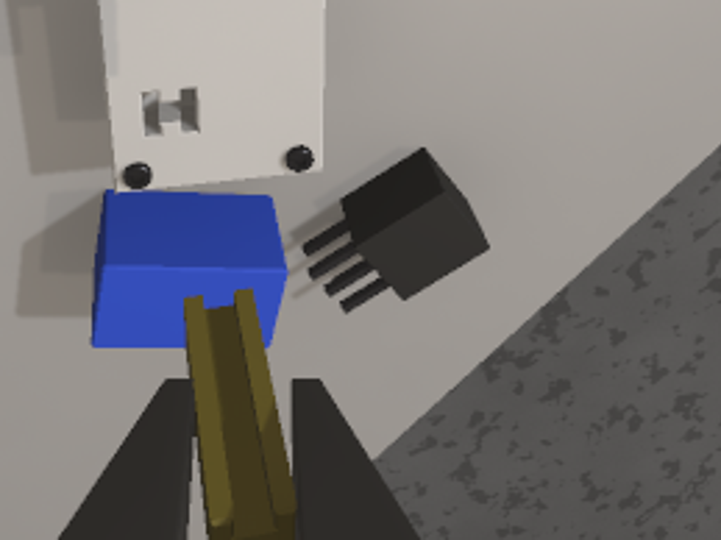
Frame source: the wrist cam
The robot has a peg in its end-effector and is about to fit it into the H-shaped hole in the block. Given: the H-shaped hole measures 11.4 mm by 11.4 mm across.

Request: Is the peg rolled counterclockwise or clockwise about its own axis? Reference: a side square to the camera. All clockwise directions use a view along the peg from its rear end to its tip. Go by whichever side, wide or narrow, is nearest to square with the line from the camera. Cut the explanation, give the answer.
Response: clockwise
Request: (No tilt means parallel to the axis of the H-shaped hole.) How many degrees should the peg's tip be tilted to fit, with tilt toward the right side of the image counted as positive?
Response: 2°
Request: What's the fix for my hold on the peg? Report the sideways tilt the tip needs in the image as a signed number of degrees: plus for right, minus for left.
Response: 2°
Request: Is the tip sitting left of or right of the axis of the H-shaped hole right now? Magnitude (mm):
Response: right, 5.4 mm
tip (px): [218, 316]
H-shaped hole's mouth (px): [169, 113]
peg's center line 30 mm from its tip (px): [248, 504]
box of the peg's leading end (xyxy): [186, 289, 249, 341]
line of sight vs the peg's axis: 49 deg
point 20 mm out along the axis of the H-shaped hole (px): [174, 179]
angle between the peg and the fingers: 10 deg
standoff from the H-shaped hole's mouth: 52.0 mm
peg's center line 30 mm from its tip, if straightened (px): [240, 508]
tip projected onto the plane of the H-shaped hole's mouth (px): [195, 112]
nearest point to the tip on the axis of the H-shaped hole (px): [184, 319]
